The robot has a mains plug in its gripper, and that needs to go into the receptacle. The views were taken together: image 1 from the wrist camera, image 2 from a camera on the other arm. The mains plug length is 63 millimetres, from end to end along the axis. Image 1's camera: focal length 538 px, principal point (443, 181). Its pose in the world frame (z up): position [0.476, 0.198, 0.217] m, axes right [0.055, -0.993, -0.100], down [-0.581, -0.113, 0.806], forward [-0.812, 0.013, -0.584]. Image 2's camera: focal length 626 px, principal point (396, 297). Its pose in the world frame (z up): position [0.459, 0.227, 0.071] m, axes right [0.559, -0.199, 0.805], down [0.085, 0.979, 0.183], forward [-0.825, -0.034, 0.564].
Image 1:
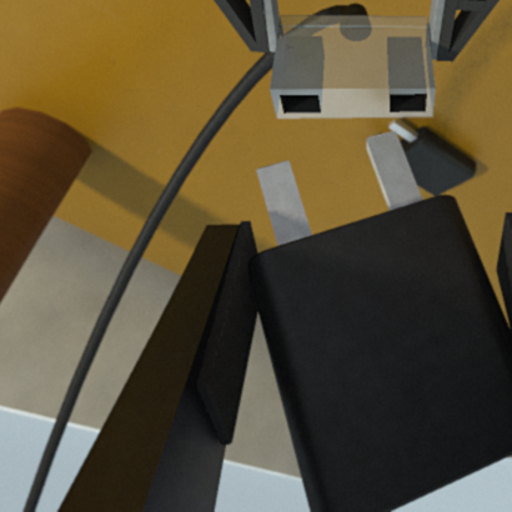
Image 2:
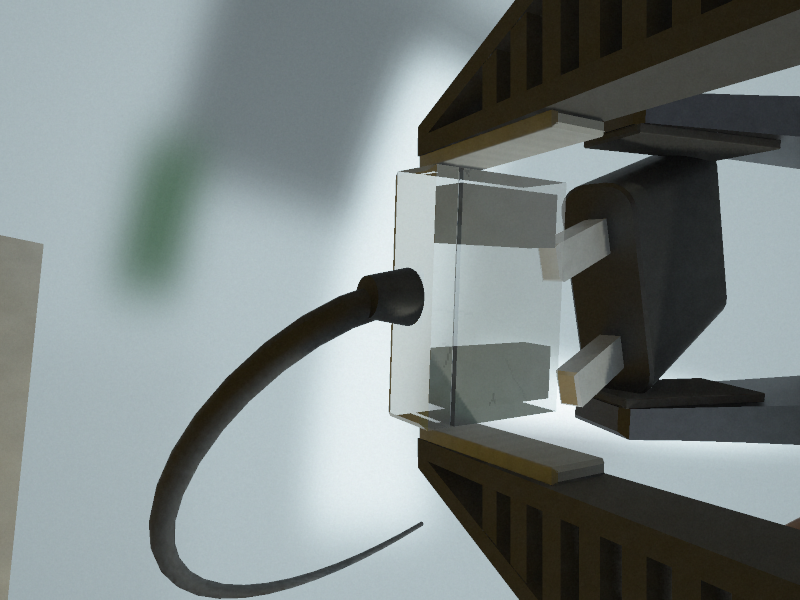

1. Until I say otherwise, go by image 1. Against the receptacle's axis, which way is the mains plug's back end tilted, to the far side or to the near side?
Far side
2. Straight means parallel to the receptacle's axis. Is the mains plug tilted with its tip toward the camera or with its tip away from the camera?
It's tilted 11° with its tip toward the camera.
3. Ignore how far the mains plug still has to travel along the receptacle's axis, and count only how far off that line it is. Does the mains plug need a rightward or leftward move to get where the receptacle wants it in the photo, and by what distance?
Rightward, 5.1 mm
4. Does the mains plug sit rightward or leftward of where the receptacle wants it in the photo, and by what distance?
Leftward, 5.1 mm
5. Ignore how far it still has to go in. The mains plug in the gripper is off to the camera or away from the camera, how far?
Away from the camera, 4.7 mm.
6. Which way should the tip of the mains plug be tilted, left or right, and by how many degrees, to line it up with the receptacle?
Right, 18 degrees
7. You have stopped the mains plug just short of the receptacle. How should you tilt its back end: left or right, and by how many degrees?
Left, 18°
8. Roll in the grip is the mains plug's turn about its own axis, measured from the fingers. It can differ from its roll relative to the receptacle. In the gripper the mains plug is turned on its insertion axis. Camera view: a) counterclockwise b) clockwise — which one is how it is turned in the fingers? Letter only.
b
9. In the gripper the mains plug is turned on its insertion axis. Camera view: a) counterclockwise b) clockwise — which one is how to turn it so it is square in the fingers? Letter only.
a
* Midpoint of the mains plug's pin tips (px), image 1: (328, 152)
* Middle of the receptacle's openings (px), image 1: (355, 103)
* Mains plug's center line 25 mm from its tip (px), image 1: (367, 266)
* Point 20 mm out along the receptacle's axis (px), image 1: (354, 181)
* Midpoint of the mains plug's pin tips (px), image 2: (558, 328)
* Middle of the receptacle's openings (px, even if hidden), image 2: (539, 296)
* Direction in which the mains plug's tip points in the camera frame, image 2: [-0.66, 0.31, -0.68]
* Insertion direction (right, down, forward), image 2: [-0.83, 0.00, -0.56]
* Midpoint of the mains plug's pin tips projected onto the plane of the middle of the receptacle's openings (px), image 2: (517, 330)
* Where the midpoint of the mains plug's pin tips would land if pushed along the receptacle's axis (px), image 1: (329, 117)
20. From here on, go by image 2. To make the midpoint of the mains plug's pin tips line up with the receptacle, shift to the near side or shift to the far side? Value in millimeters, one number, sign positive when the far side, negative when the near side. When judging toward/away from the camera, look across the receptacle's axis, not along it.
-4.8
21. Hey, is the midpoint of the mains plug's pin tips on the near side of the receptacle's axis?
No
